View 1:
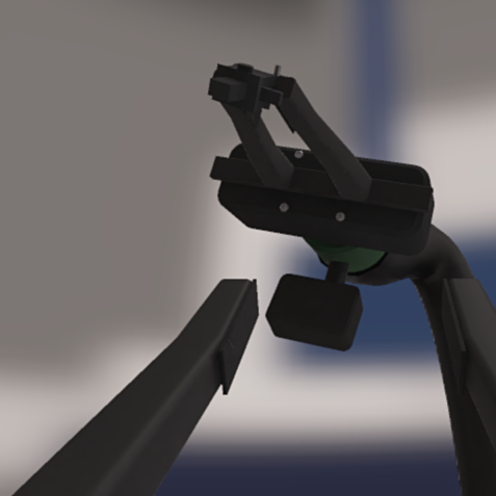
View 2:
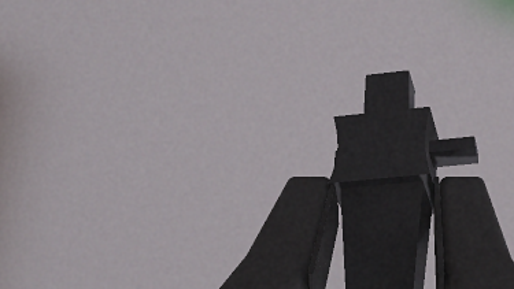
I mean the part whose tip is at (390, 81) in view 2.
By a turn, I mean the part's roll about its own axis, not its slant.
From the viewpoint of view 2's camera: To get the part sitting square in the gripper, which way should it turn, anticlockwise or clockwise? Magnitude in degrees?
10° clockwise

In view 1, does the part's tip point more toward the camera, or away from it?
toward
